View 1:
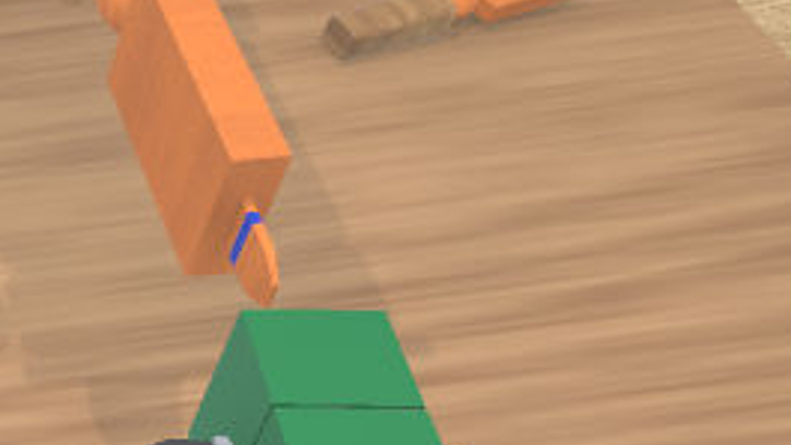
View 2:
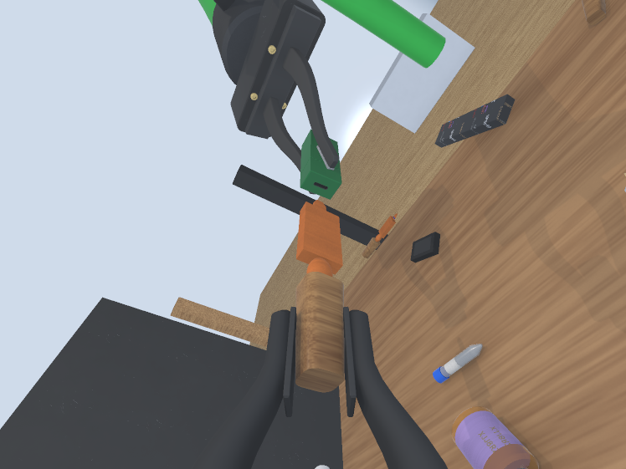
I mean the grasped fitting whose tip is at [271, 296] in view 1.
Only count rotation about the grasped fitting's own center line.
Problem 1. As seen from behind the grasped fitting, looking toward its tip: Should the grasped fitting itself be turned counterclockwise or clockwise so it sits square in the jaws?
counterclockwise

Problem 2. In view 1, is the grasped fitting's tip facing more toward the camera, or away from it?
toward
